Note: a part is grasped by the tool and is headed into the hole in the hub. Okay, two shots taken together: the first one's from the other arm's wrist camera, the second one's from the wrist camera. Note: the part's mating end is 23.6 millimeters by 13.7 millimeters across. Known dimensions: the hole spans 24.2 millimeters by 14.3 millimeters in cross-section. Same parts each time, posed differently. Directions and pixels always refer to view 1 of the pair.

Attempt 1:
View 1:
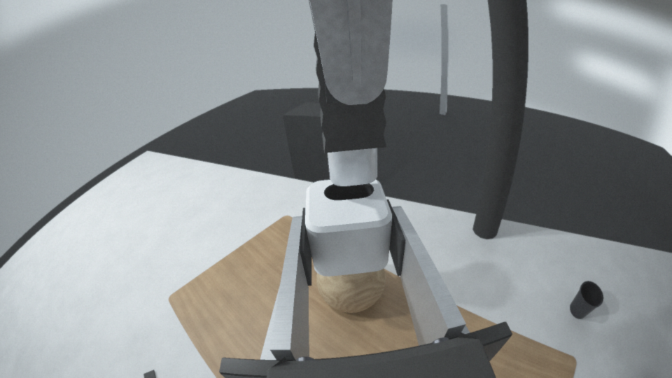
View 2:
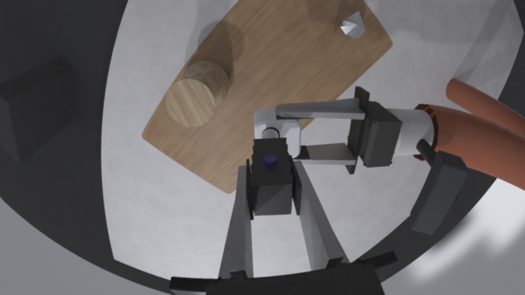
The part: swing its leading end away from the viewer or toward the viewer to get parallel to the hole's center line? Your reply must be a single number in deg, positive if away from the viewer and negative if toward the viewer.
+4
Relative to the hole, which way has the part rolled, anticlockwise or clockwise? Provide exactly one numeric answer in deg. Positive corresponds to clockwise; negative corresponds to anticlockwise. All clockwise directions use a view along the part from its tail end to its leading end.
-1
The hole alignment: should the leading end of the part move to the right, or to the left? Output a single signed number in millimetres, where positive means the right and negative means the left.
-3
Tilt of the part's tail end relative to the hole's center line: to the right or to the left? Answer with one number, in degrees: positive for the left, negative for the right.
0
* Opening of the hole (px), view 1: (348, 190)

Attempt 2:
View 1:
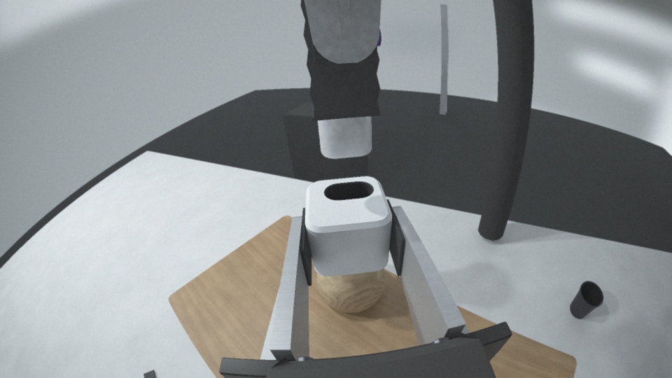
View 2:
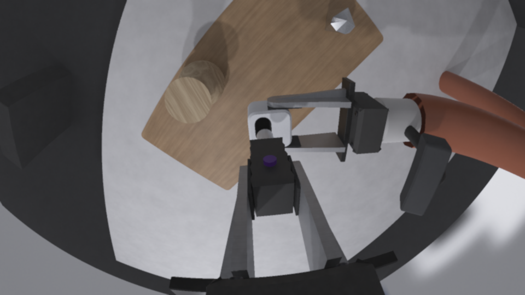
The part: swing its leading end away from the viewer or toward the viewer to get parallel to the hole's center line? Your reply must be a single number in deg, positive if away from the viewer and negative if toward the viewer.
0
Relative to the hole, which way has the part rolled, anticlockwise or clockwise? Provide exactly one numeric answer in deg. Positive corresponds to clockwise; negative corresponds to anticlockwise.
0
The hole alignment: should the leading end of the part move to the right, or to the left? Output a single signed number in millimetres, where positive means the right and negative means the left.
0
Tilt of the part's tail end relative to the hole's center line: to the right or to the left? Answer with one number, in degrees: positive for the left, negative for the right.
0
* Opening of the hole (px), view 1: (348, 190)

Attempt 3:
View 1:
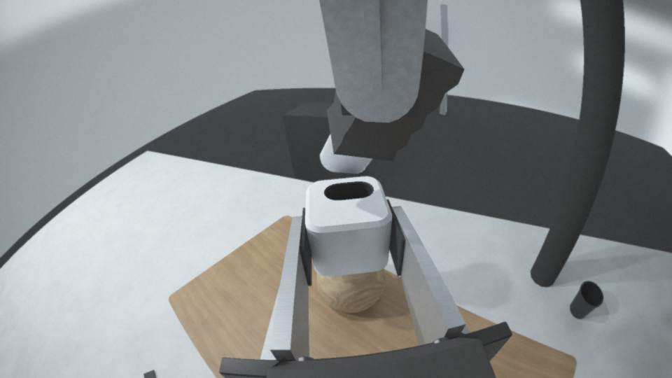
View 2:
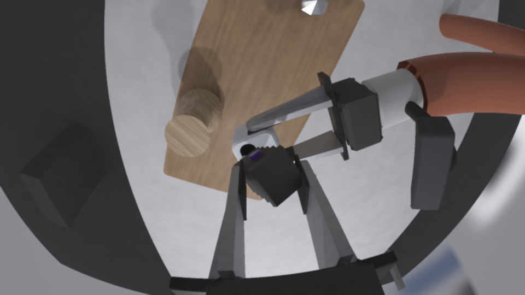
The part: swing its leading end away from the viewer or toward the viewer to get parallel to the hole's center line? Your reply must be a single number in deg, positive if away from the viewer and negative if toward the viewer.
-26
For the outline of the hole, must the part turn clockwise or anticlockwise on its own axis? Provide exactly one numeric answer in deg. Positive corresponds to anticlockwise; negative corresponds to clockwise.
-7
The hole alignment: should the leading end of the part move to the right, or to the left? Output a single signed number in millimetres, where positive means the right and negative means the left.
+2
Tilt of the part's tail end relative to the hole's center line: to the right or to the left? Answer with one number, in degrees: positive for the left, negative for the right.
-24
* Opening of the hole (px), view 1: (348, 190)

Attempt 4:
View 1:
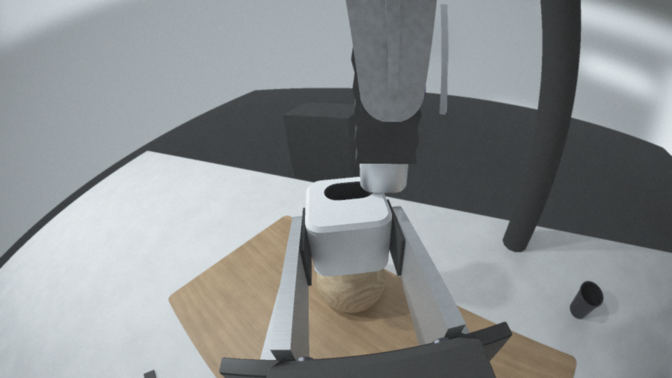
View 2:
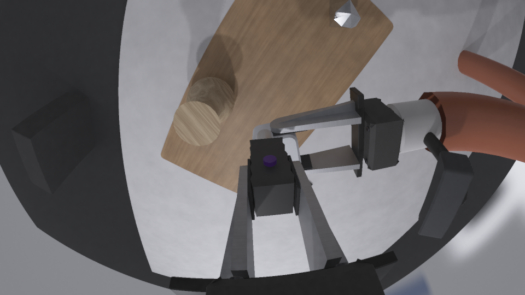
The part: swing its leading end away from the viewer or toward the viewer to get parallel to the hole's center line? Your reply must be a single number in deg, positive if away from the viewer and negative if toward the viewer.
-3
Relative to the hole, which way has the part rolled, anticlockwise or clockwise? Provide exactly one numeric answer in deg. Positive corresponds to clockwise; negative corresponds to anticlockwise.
+9
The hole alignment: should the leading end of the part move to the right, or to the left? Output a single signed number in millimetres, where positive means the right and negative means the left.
-18
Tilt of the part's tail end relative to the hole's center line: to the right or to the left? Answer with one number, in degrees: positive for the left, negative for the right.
-1
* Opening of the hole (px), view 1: (348, 190)

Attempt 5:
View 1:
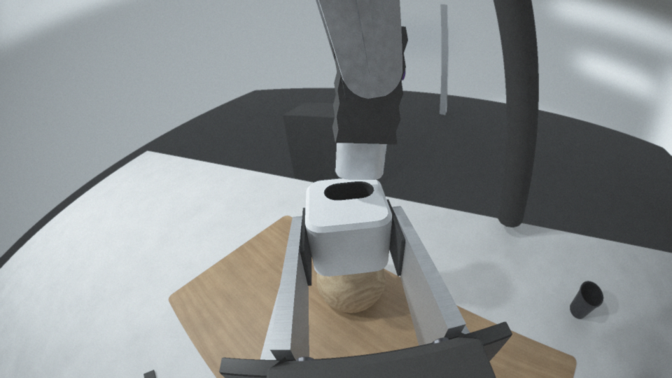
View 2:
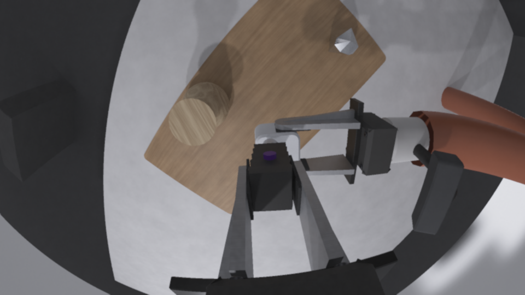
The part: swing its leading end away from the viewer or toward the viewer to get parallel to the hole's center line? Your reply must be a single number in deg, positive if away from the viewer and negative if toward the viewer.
+5
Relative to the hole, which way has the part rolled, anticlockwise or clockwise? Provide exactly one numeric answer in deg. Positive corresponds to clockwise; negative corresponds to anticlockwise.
0
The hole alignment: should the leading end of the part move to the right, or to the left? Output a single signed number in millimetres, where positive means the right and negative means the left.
-6
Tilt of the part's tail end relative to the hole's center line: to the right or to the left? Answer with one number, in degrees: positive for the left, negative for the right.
-6
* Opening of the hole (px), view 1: (348, 190)
